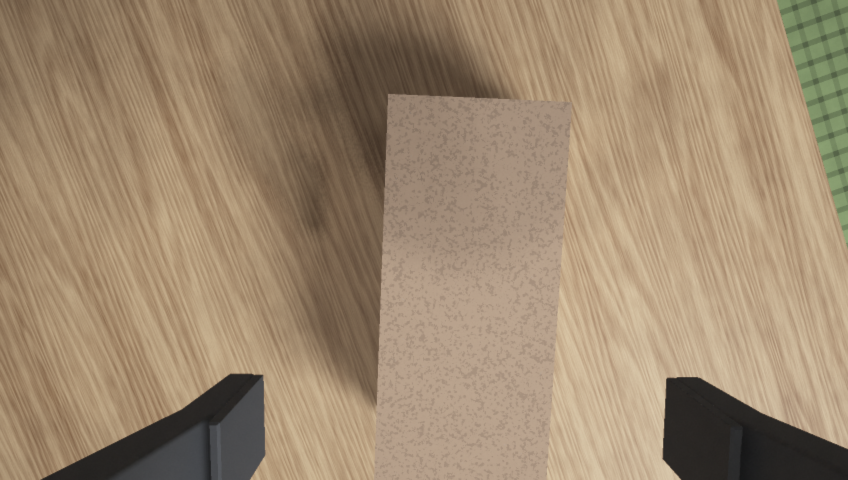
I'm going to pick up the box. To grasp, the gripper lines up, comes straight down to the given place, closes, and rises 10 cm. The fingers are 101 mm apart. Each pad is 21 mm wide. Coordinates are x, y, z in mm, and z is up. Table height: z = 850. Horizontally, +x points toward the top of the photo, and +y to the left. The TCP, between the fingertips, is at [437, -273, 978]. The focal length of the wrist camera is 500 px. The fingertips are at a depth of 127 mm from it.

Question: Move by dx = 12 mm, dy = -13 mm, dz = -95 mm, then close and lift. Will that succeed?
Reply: Yes
